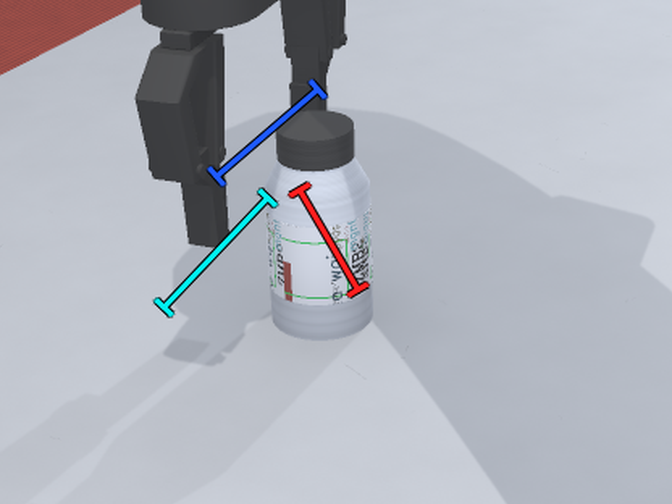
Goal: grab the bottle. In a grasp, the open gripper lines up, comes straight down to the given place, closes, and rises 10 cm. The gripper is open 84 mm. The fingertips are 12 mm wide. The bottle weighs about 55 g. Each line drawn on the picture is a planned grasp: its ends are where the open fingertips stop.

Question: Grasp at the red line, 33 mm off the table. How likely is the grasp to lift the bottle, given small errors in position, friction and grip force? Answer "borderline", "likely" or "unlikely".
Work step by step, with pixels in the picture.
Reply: Open fingertips: (299, 190) and (357, 289)
Way in: clear.
The fingers overlap it by 45 mm from their tips.
Width at the pads: 37 mm
Once gripped, the pads press on it head-on.
Weight: about 55 g
Center of mass: (319, 231), 3 mm horizontally from the middle of where it's gripped
The pads can hold that.
Answer: likely
